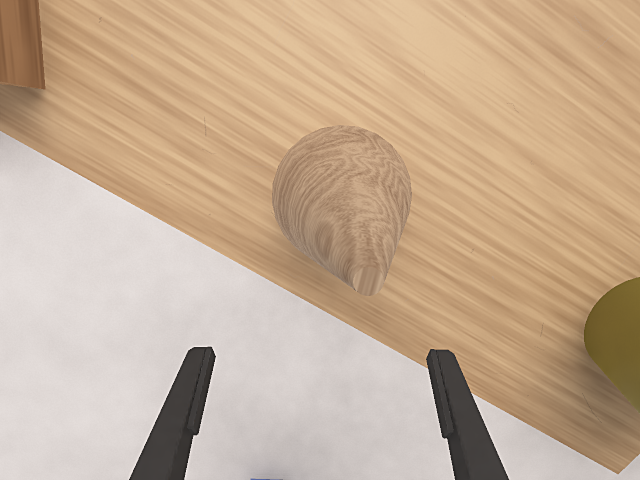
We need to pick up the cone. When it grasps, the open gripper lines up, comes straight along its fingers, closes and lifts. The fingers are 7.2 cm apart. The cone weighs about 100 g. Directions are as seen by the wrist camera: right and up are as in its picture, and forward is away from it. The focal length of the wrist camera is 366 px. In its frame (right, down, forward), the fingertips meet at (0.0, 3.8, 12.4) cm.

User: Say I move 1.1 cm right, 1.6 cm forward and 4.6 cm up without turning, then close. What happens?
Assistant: It's held firmly, and lifts cleanly.

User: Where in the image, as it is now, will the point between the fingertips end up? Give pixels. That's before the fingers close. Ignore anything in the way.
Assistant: (350, 219)

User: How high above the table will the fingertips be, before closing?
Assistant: 5.3 cm

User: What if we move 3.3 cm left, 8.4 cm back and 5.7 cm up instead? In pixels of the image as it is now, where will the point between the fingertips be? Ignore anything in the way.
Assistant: (12, 59)

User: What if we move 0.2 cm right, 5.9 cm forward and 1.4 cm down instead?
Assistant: (324, 344)

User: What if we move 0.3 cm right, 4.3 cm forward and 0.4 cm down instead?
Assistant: (328, 331)

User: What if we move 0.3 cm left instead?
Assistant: (311, 352)
